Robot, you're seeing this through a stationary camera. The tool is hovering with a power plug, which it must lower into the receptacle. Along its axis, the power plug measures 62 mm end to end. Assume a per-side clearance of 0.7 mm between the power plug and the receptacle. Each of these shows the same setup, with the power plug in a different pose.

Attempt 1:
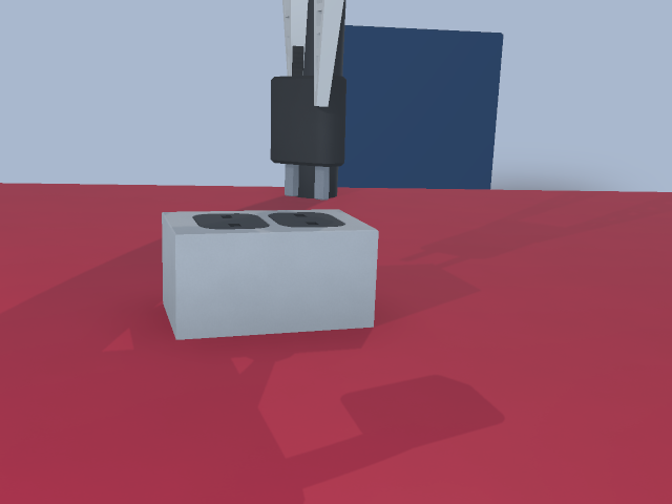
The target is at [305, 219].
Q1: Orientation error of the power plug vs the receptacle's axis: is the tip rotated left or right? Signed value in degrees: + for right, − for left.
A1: +1
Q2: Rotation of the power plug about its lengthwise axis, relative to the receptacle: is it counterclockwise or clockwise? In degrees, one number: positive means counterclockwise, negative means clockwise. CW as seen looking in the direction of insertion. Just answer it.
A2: +30
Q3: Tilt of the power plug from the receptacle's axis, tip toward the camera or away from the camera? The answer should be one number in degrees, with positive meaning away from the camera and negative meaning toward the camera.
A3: -3
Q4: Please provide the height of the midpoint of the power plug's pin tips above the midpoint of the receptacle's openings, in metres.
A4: 0.0079 m

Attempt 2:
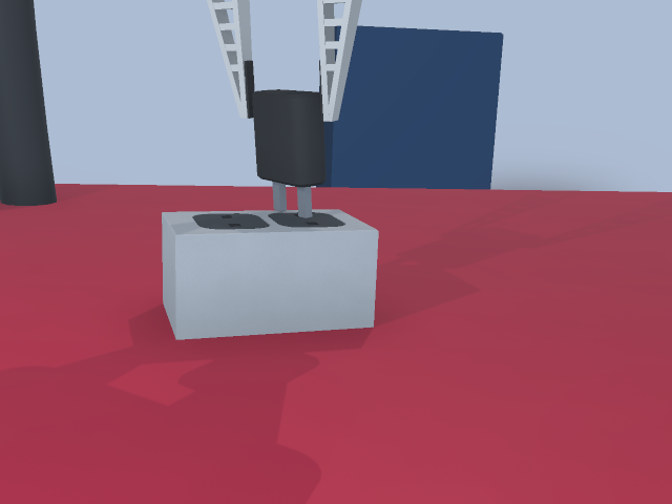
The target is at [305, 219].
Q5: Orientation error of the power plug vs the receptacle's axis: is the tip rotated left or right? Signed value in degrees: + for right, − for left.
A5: +4
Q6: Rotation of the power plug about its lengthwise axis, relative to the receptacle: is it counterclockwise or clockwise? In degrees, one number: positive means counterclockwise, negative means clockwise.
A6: +21
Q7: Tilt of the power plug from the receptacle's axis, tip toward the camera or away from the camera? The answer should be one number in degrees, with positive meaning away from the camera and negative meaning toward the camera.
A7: +4
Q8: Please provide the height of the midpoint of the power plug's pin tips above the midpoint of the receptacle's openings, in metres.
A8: 0.0004 m

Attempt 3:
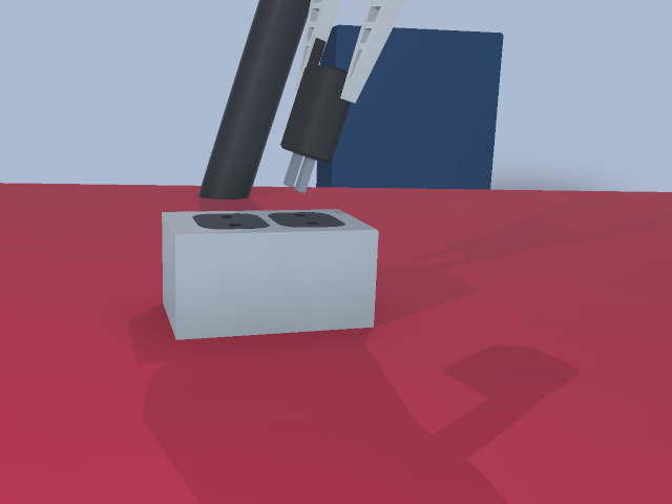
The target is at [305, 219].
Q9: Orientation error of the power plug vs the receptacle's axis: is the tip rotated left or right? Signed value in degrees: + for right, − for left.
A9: -16
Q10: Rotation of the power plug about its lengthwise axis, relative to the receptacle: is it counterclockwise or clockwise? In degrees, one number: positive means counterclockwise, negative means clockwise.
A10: 0
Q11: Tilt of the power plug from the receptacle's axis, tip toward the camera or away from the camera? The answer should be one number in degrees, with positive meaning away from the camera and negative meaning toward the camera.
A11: -5
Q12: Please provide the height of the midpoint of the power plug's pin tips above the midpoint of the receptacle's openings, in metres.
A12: 0.0139 m

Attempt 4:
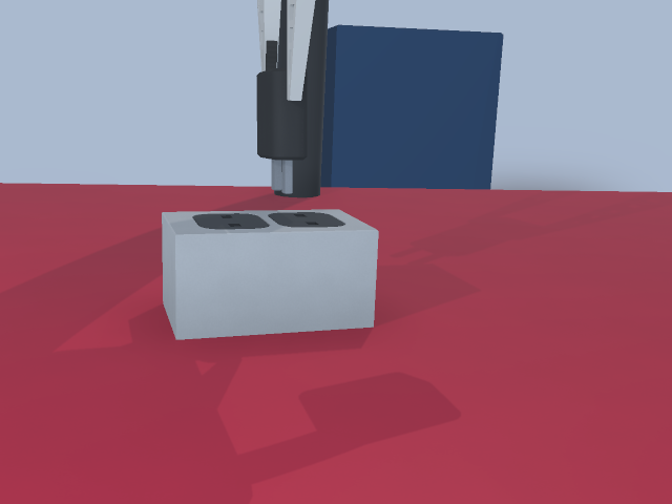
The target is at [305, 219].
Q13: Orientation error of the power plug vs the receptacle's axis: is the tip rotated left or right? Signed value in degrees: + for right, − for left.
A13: +2
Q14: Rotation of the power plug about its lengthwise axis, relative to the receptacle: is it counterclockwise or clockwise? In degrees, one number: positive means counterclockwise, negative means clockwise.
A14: 0
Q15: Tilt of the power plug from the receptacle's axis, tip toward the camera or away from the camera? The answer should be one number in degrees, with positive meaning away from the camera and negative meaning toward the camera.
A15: -3
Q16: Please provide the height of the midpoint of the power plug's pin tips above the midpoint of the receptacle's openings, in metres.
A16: 0.0103 m

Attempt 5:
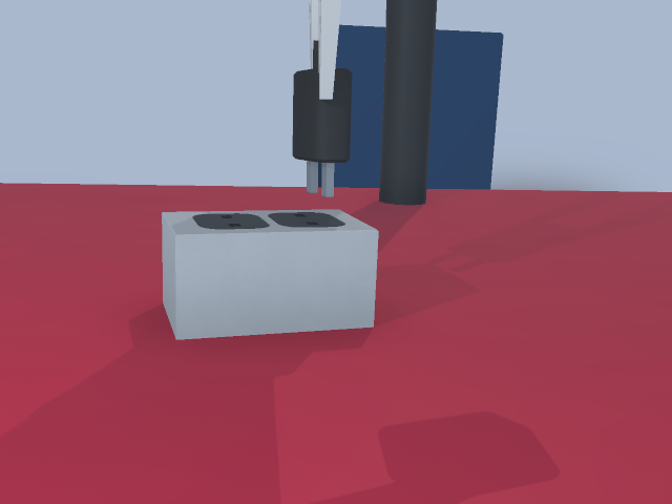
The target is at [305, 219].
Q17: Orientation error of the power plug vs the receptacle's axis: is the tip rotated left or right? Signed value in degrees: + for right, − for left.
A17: +1
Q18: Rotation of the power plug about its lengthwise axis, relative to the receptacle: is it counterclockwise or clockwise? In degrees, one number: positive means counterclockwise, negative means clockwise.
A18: +4
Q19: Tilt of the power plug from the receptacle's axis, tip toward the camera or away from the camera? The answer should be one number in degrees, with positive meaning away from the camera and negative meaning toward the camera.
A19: -3
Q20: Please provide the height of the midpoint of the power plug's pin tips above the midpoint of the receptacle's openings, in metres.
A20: 0.0112 m

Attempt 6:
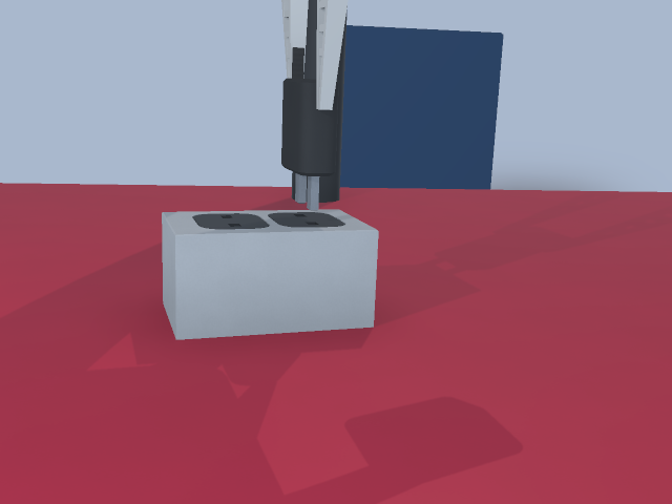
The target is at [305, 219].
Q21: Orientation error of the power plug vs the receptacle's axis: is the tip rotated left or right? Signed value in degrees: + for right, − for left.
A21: 0
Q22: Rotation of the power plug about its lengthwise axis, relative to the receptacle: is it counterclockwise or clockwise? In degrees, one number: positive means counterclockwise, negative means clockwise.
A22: 0
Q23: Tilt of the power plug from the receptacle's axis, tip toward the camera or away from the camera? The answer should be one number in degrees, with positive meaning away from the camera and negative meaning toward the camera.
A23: 0
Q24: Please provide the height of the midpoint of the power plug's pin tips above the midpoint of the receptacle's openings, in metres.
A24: 0.0067 m

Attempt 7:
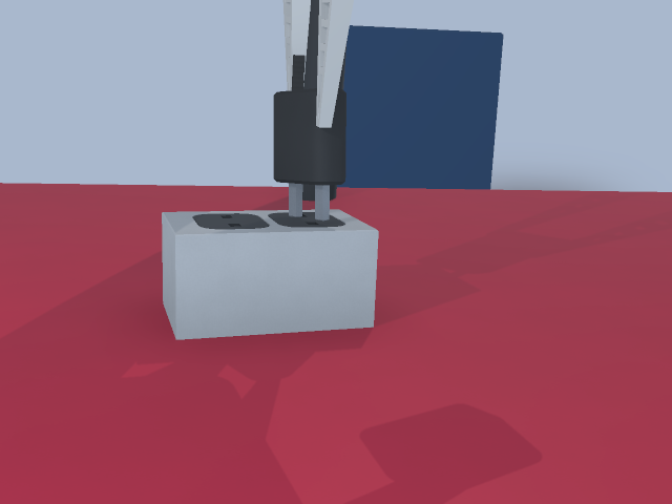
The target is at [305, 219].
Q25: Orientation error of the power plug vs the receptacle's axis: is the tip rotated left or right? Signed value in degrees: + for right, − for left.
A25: +2
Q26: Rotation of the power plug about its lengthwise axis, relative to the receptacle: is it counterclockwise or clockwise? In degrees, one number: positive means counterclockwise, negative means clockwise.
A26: +20
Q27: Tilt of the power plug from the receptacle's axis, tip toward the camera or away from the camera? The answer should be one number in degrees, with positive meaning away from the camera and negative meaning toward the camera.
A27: -5
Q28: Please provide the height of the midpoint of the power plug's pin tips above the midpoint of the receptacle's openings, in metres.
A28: 0.0013 m

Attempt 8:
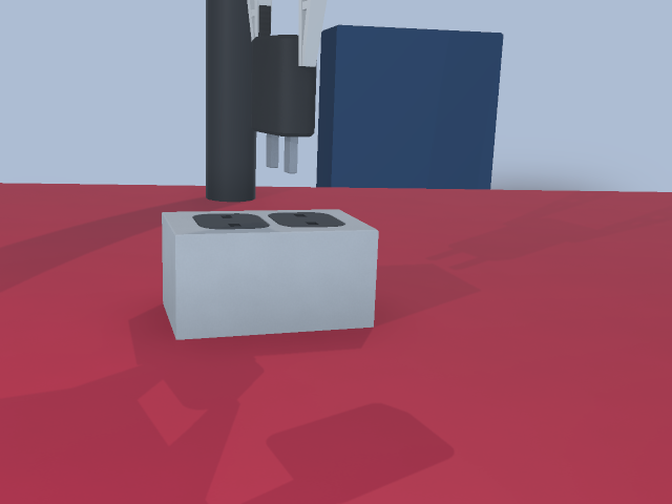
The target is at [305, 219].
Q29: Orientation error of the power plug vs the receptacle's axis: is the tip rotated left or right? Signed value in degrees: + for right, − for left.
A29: 0
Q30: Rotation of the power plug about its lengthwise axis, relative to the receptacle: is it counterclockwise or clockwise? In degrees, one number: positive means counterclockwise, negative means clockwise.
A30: +10
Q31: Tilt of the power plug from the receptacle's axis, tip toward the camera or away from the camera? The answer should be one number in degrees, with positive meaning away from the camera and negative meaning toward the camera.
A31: 0
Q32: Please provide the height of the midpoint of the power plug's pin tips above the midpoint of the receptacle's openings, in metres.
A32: 0.0252 m
